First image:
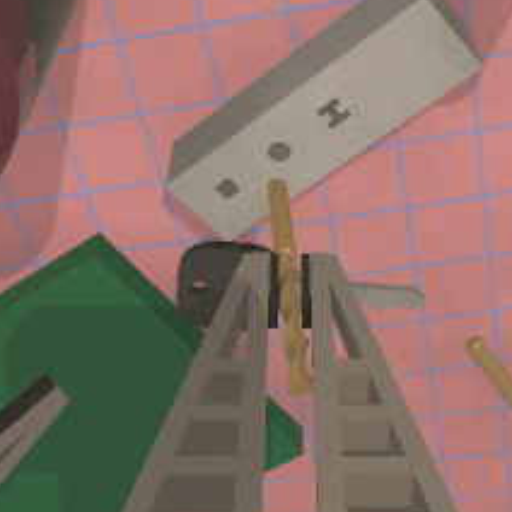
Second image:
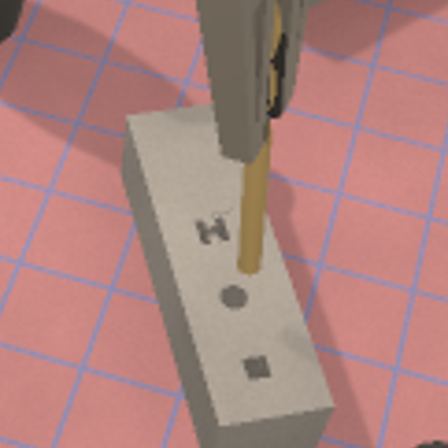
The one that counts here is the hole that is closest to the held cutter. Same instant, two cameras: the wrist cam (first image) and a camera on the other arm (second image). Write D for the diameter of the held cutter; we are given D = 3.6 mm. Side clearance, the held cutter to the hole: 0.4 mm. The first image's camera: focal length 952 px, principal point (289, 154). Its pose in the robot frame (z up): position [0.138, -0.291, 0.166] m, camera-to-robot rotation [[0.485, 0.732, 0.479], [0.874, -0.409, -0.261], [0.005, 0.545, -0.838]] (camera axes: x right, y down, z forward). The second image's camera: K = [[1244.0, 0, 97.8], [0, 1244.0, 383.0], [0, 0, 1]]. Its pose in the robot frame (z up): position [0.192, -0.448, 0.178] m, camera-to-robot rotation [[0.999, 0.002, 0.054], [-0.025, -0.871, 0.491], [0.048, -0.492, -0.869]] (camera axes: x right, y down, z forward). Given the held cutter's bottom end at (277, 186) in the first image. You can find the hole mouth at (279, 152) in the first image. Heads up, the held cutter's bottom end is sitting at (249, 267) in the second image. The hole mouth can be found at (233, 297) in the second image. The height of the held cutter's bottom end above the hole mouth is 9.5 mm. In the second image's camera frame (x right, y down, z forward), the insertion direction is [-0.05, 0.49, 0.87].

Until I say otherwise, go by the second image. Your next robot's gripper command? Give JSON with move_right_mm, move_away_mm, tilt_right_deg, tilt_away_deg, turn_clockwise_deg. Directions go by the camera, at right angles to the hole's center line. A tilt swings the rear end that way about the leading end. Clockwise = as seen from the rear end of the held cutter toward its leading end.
{"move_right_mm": -1.1, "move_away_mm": 0.6, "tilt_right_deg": 7, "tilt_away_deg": -5, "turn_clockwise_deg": 0}
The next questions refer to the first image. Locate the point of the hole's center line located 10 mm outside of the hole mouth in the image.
(279, 182)
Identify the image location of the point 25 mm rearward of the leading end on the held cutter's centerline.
(285, 256)
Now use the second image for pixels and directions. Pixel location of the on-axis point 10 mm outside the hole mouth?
(243, 260)
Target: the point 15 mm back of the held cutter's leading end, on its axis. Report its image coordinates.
(254, 197)
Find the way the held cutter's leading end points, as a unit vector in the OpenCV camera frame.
[0.05, 0.59, 0.80]
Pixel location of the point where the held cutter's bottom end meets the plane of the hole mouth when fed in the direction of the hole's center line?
(239, 302)
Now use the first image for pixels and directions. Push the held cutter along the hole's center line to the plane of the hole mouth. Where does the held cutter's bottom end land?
(277, 157)
